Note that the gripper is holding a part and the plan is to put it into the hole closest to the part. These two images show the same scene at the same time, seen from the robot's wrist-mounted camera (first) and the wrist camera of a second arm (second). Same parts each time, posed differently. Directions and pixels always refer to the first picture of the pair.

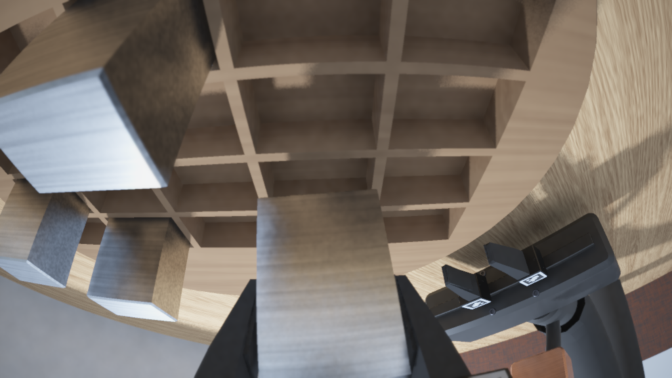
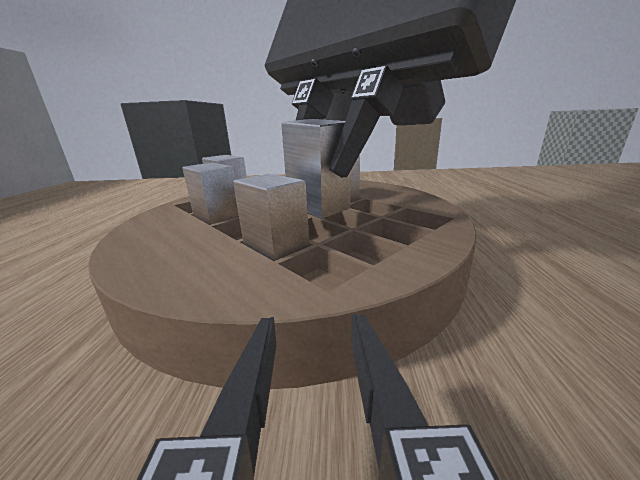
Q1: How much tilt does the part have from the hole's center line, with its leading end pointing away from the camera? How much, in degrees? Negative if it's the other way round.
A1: -1.7
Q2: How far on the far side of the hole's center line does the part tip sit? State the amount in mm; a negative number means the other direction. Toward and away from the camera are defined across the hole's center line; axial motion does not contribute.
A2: -4
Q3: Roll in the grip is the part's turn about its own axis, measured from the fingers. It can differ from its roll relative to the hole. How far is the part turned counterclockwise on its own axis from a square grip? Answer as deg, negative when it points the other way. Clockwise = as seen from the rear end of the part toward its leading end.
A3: -0.1
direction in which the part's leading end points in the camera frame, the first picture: [-0.10, -0.82, 0.57]

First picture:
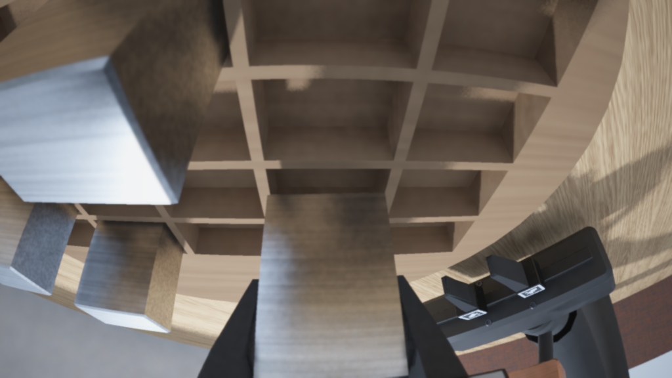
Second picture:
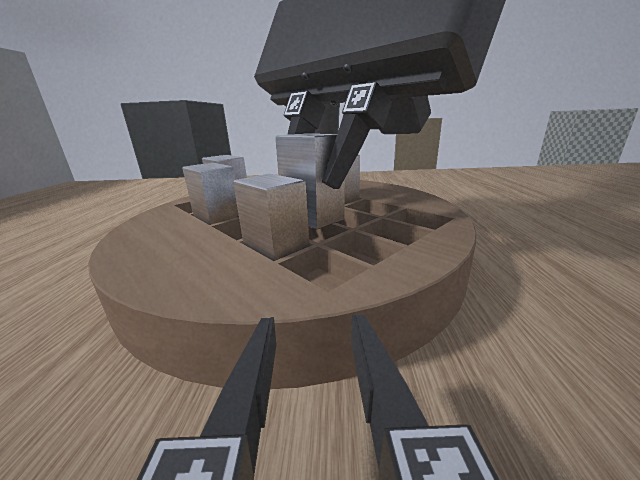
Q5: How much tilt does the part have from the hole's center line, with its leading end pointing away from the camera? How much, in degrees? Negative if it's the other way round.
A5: 1.5
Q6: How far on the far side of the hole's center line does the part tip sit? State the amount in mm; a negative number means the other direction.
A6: 1
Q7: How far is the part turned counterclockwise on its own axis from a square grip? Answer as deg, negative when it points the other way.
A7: 0.0
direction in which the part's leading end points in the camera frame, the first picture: [-0.03, -0.79, 0.62]

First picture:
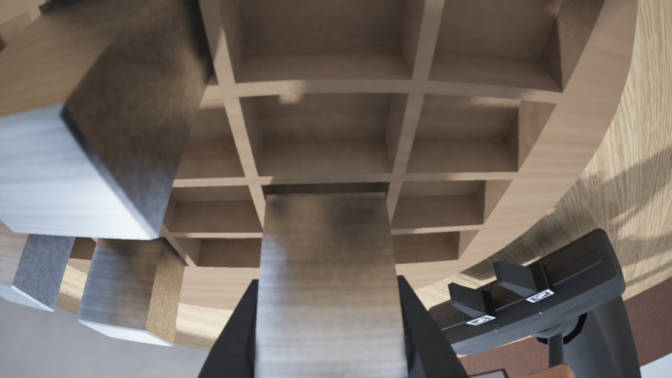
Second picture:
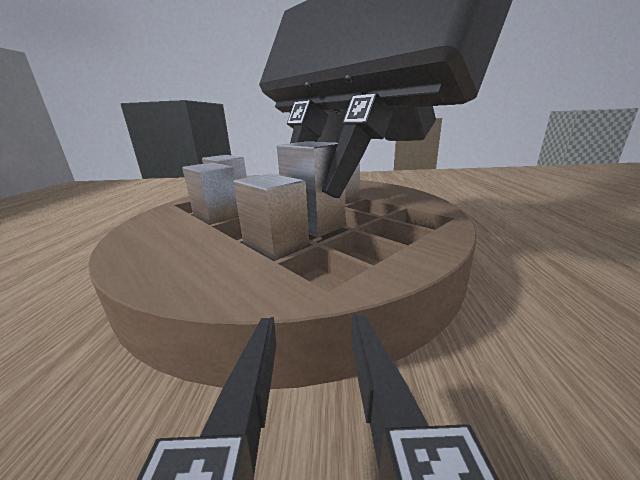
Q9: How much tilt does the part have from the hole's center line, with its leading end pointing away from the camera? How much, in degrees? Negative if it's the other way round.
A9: 0.0
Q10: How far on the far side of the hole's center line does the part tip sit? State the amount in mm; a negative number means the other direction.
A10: 0
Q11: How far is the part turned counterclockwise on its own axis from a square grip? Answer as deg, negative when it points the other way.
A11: 0.0
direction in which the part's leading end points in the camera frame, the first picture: [-0.04, -0.80, 0.60]

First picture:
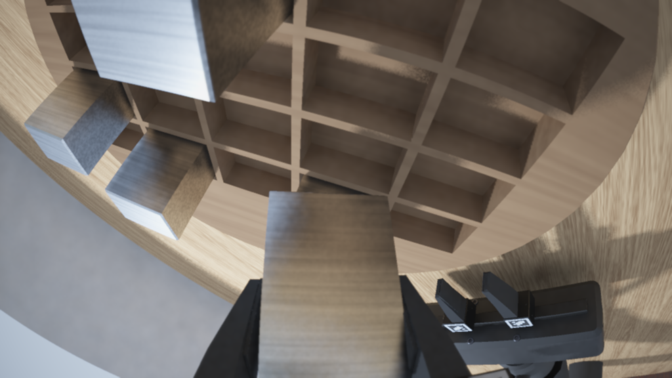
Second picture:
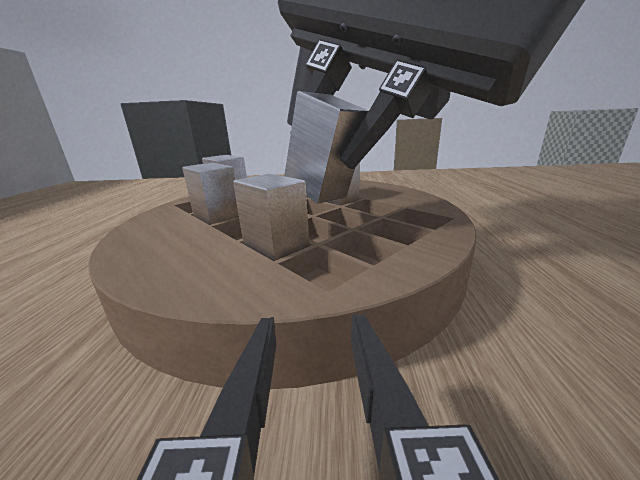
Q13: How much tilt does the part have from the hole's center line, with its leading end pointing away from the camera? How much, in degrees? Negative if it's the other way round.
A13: 4.9
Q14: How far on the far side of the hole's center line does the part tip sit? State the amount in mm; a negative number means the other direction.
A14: -2
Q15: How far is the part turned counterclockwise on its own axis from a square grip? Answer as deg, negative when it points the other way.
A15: -6.7
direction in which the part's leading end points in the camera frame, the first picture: [-0.04, -0.80, 0.60]

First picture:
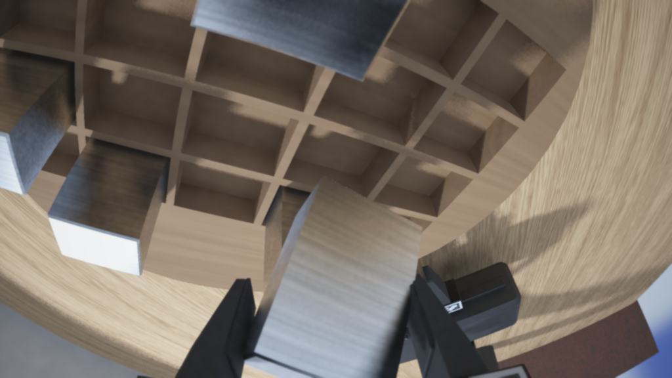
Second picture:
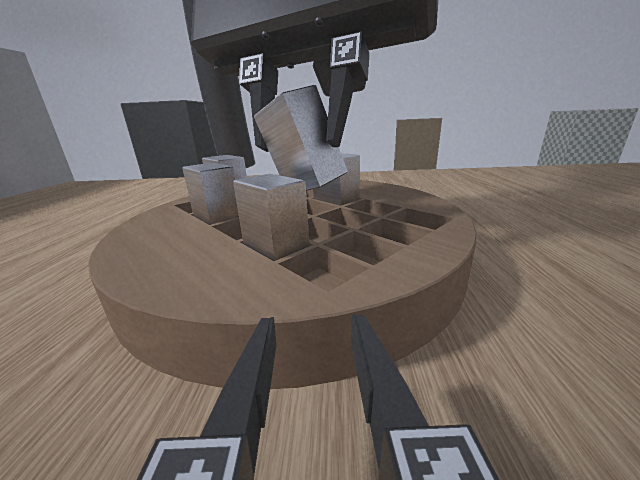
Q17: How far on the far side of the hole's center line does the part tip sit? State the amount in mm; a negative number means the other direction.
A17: -3
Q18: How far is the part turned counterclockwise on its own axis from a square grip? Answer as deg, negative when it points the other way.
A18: -24.0
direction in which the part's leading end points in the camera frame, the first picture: [0.26, -0.73, 0.63]
